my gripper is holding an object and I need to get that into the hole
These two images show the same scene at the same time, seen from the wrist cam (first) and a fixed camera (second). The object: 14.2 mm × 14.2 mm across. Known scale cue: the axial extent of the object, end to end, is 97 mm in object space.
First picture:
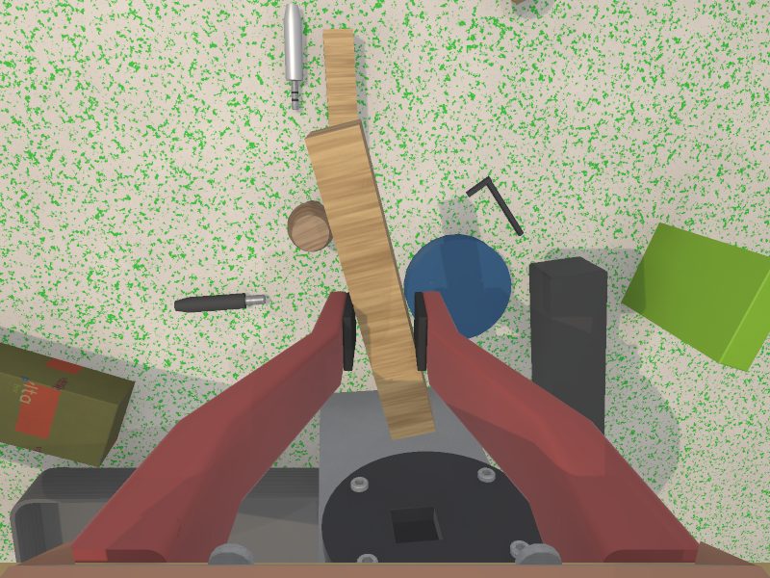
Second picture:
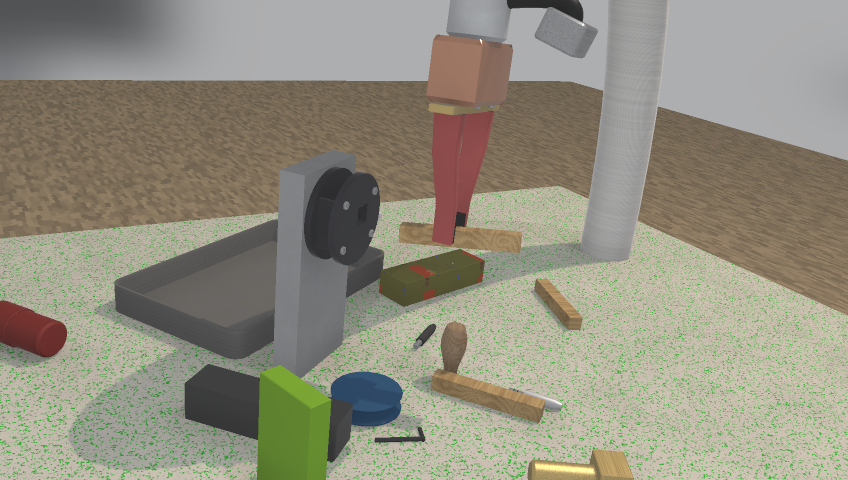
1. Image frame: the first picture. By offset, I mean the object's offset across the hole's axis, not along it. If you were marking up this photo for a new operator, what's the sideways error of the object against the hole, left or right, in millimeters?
Left, 1.5 mm
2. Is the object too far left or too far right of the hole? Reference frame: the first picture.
left
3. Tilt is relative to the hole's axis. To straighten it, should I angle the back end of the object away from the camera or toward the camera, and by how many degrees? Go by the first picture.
Away from the camera, 7 degrees
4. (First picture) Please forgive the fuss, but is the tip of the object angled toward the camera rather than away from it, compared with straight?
No
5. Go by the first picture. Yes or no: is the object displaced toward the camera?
No
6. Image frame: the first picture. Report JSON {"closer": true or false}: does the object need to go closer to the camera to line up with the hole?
{"closer": true}
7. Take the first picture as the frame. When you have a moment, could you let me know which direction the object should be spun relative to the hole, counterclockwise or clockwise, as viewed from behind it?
Counterclockwise
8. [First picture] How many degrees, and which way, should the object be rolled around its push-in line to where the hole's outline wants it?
6° counterclockwise.
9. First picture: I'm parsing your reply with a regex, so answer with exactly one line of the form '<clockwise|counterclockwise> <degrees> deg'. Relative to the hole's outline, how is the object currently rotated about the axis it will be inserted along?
clockwise 6 deg
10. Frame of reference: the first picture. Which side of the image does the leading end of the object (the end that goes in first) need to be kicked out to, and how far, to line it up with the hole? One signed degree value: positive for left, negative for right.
13°
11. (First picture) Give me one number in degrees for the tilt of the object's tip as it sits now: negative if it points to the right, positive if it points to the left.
-13°
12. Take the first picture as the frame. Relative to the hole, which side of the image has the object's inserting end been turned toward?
Right
